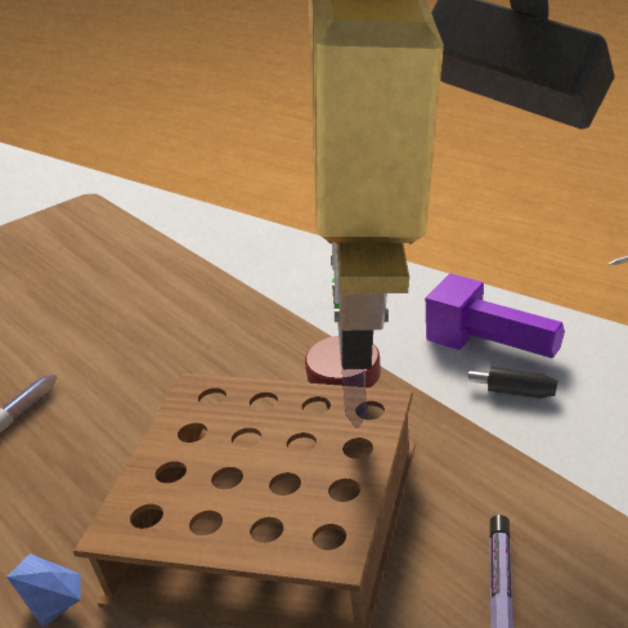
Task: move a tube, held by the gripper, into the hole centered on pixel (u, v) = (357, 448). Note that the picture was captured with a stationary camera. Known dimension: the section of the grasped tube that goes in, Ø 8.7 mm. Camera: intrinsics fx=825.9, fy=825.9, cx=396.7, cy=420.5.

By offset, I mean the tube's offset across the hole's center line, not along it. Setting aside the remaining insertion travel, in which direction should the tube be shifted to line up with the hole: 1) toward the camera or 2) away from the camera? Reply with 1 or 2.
1
